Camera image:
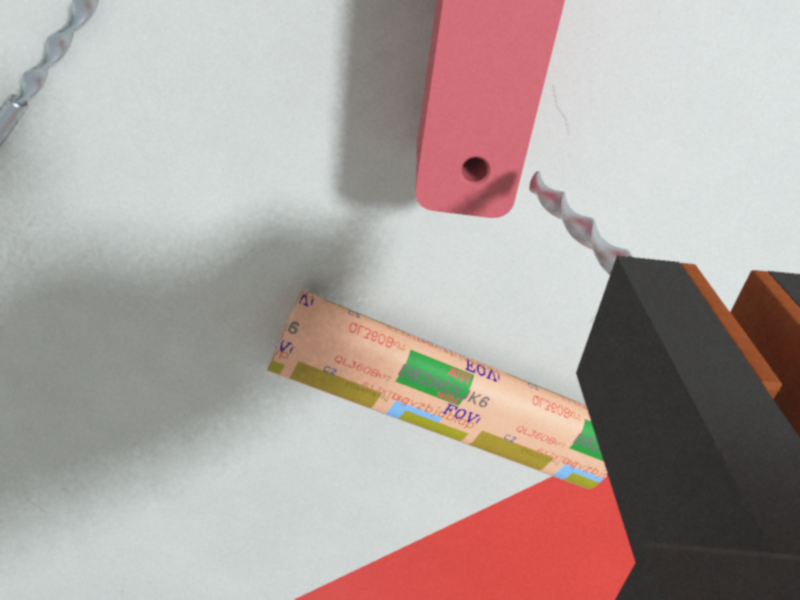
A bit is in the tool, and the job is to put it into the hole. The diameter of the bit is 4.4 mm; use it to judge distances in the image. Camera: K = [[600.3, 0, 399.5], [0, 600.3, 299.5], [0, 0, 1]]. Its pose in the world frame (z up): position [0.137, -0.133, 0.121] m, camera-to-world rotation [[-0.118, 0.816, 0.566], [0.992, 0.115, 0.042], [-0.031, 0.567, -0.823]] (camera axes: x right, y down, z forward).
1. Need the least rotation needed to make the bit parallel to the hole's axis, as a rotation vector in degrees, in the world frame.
[13, 3, 0]
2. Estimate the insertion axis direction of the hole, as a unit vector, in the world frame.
[0.00, 0.00, -1.00]
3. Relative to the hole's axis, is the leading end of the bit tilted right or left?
left
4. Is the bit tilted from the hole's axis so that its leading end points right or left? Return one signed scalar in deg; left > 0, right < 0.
13
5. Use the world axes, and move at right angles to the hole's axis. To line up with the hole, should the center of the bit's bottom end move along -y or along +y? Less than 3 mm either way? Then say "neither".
-y
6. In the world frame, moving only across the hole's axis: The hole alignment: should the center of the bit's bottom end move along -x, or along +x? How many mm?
+x, 1.4 mm
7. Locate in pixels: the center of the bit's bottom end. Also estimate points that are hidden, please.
(535, 181)
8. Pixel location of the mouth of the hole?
(474, 170)
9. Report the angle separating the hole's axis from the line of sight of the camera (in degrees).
23°
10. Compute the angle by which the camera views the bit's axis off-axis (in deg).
32°
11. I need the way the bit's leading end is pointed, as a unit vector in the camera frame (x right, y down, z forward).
[-0.20, -0.53, 0.82]
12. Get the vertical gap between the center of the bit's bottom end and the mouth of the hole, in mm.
5.3 mm
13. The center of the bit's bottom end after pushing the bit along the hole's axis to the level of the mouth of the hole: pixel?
(530, 170)
